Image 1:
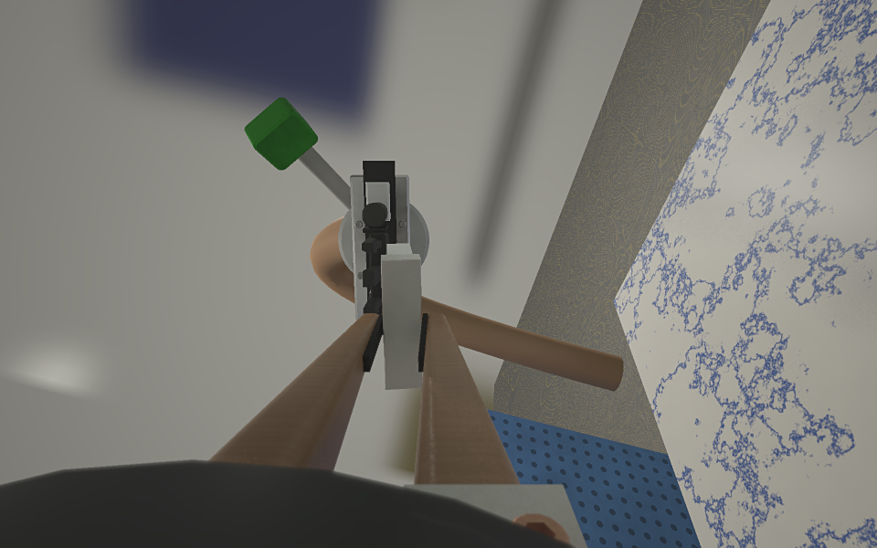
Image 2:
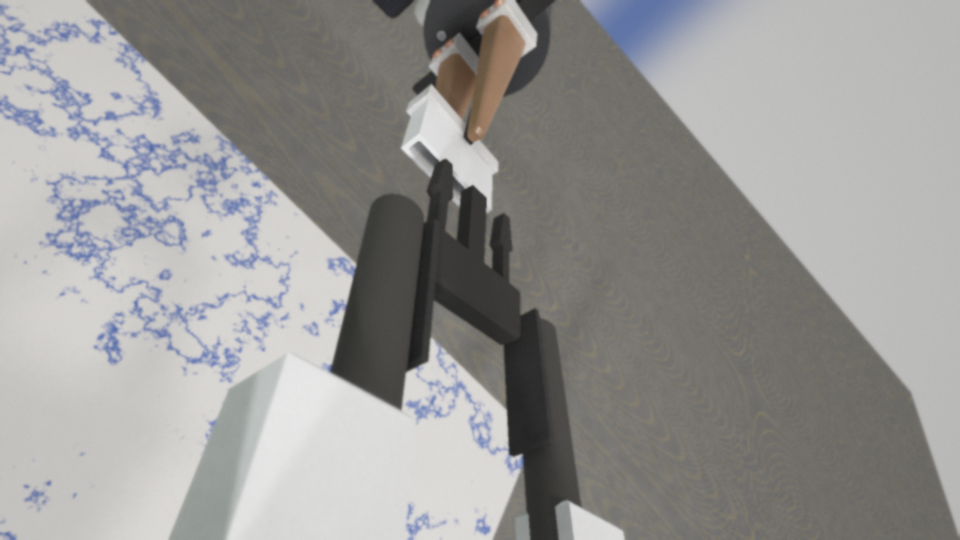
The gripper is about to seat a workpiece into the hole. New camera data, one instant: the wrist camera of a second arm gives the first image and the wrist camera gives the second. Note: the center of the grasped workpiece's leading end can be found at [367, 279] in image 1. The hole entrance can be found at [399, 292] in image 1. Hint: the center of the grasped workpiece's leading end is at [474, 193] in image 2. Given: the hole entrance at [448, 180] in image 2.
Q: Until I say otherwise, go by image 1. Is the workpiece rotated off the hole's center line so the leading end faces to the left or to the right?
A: left
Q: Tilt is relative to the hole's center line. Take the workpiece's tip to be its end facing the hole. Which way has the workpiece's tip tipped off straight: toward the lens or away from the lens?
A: Toward the lens, by 7°.
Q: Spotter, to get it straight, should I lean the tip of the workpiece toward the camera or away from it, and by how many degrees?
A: Away from the camera, 7°
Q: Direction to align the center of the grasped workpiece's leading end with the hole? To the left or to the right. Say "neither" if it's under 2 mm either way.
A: right
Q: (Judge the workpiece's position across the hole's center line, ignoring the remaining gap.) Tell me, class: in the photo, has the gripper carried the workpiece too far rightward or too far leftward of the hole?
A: It has carried it too far leftward.
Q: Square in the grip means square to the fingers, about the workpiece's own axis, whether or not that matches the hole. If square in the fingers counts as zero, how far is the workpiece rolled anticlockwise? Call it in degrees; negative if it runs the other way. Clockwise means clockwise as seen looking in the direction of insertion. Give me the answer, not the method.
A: 0
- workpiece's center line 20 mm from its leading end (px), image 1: [375, 273]
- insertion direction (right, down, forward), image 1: [0.11, 0.24, -0.96]
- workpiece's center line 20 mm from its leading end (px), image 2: [470, 247]
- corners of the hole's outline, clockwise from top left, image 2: [407, 148], [419, 139], [485, 209], [474, 216]
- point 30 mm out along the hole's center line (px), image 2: [439, 237]
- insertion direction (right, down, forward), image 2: [0.03, -0.66, 0.75]
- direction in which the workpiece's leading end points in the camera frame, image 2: [0.04, -0.79, 0.62]
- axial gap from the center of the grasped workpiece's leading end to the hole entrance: 0.0194 m
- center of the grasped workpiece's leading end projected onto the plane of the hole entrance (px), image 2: [476, 159]
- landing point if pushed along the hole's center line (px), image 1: [365, 293]
